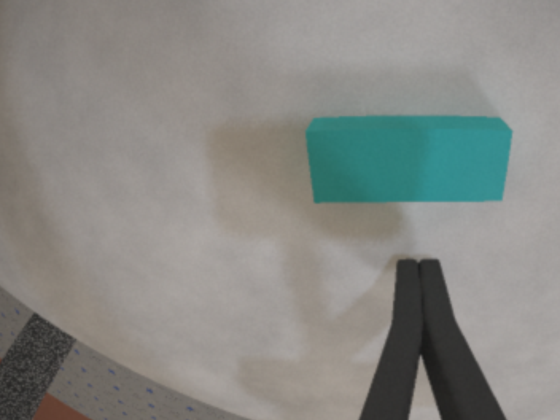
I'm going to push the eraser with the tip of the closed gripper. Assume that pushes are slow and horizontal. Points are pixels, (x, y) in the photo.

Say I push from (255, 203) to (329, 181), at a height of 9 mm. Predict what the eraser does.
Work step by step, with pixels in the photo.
In the photo, it goes mostly right.
The center of mass is at (408, 158).
The push's line passes through the center of mass.
Pushing right, through the center of mass, slides it with almost no turn.
Answer: It slides along with almost no turn.
